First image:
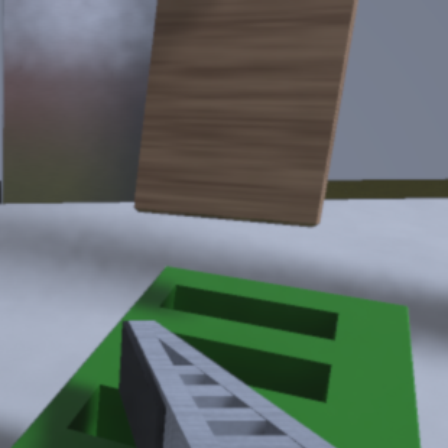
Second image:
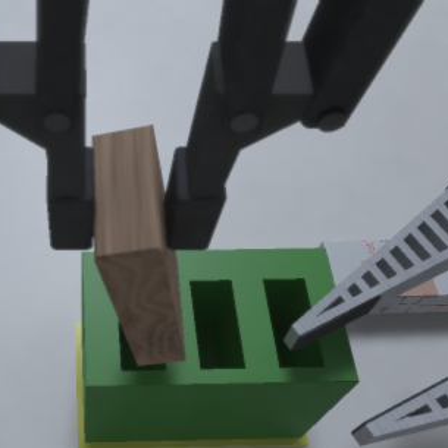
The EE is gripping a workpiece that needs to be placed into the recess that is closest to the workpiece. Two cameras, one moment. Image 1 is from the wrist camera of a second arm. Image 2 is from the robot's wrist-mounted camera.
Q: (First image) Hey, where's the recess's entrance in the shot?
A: (248, 310)

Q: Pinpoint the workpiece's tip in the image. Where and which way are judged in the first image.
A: (225, 219)

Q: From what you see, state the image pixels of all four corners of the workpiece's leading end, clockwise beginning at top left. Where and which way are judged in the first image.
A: (138, 212), (154, 212), (315, 227), (311, 227)

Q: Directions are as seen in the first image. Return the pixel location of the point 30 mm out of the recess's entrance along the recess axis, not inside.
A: (272, 176)

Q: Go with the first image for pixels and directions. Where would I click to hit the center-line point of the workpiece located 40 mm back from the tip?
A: (254, 16)

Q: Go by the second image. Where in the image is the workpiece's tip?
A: (158, 313)

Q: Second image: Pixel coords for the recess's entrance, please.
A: (140, 324)

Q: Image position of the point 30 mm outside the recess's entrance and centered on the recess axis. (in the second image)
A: (148, 278)

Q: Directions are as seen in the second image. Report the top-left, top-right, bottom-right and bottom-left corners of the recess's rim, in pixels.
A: (115, 281), (158, 281), (166, 370), (120, 371)

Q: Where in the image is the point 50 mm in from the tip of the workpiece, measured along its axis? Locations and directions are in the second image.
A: (134, 224)

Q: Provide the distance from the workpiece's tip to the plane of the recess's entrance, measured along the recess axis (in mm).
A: 20.7 mm

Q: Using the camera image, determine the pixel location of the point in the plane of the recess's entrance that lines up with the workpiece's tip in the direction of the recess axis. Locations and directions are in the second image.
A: (151, 342)

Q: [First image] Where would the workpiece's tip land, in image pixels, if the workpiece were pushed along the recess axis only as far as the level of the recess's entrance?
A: (211, 309)

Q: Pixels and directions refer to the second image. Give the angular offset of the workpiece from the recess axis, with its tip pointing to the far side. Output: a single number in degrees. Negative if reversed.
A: 6

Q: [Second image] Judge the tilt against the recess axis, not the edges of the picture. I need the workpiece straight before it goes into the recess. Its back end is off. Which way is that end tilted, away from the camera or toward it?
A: Toward the camera.

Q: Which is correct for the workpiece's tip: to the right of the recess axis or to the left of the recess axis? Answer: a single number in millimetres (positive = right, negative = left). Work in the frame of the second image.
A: 5.4

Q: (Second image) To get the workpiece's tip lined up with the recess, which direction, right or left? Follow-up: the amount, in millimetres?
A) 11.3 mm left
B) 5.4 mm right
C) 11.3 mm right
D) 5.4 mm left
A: D

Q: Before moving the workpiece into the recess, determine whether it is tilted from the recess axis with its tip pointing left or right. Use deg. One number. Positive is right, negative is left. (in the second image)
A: 13

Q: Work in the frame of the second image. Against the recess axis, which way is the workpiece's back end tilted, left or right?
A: left

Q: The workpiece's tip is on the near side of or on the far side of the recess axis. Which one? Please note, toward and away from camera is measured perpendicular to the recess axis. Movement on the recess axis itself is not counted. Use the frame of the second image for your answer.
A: near side

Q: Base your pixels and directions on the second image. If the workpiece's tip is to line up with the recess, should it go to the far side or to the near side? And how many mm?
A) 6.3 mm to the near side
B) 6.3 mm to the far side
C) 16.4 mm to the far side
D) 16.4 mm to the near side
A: B

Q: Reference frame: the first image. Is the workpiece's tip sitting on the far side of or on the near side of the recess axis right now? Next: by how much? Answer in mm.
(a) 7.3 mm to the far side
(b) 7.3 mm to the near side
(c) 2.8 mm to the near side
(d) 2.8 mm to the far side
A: c

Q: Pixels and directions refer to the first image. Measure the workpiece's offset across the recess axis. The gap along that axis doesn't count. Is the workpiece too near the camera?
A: Yes
